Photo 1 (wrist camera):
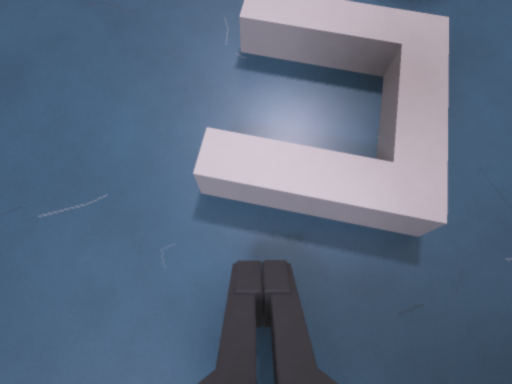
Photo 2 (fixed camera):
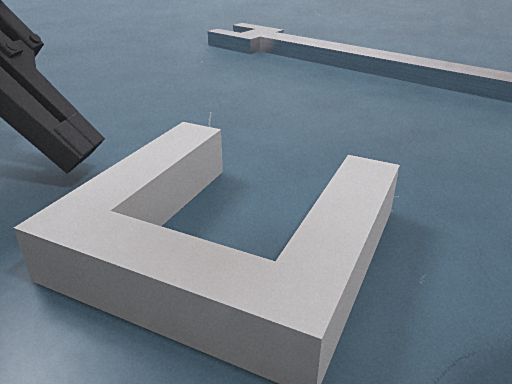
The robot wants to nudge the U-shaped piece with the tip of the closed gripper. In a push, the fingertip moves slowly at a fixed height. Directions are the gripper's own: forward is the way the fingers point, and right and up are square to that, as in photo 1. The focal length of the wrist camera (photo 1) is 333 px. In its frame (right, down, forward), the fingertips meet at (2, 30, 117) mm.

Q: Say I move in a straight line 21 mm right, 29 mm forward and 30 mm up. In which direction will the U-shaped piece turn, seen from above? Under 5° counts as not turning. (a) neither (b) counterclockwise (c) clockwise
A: a
